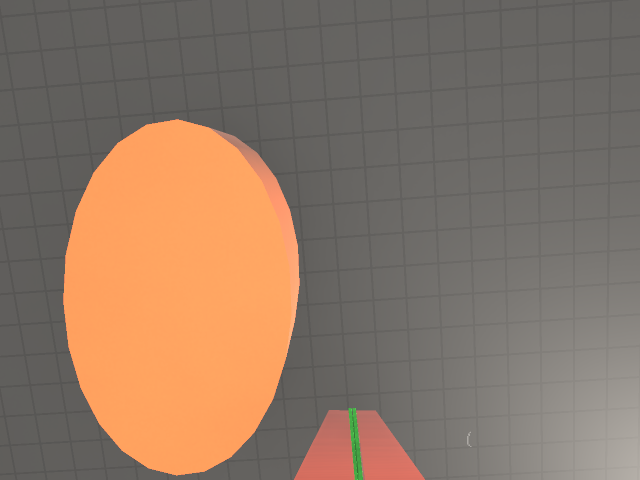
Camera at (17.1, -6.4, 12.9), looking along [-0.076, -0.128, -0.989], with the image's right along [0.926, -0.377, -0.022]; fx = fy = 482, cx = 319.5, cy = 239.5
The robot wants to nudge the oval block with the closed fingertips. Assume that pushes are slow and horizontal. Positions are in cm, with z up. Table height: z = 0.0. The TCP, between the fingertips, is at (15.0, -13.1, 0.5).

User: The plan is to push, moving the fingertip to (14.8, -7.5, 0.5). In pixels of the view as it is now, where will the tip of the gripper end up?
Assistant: (264, 242)

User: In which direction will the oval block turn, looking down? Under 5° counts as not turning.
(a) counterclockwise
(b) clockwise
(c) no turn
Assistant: a
